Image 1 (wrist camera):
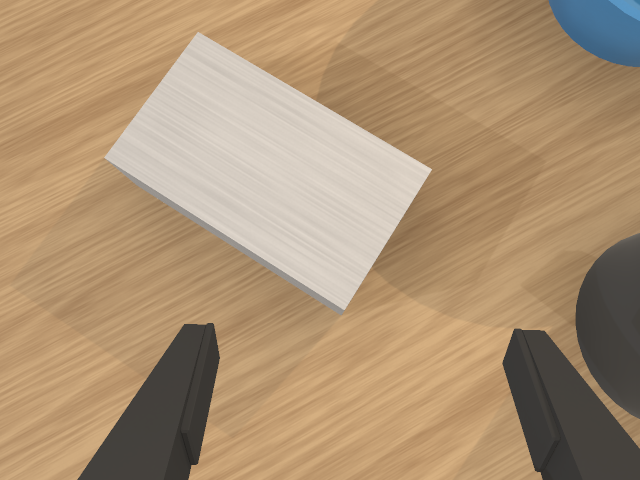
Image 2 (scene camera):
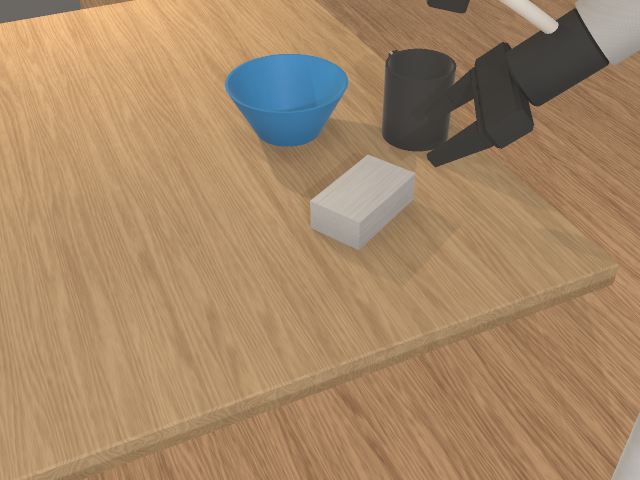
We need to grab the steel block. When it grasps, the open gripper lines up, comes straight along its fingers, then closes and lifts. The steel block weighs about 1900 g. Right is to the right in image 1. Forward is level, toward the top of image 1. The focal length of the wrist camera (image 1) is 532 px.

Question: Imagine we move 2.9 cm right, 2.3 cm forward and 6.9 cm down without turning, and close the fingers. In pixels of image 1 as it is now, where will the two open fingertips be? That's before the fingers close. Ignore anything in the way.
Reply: (325, 283) and (519, 286)

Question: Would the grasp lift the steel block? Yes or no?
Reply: No

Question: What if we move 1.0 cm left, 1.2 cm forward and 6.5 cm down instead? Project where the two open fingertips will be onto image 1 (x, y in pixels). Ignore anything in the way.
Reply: (226, 311) and (425, 315)
